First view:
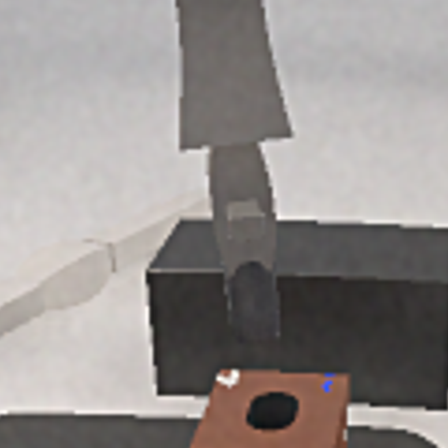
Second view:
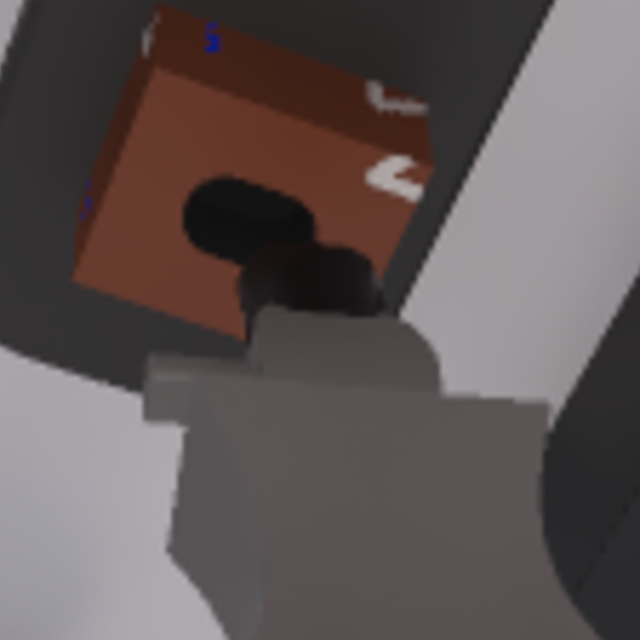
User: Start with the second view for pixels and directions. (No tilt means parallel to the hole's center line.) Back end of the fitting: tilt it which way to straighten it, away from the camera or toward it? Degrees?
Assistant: Away from the camera, 3°
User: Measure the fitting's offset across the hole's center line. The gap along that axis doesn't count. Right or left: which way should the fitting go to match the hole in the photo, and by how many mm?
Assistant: Left, 4.3 mm
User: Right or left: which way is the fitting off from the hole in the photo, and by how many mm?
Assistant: Right, 4.3 mm
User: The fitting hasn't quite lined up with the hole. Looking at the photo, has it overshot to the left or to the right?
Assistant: It has overshot to the right.
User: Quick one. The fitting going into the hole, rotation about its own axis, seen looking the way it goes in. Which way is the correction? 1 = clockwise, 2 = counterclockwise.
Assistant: 1
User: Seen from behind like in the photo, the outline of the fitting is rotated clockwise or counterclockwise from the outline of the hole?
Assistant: counterclockwise
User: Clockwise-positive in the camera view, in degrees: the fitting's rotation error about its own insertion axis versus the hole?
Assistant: -13°
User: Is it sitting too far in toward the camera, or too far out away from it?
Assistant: Too far in toward the camera
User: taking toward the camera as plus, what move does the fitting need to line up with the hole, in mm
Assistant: -0.9 mm
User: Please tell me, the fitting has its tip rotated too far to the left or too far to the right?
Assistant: Too far to the left.
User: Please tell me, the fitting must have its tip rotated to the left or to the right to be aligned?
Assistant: To the right.
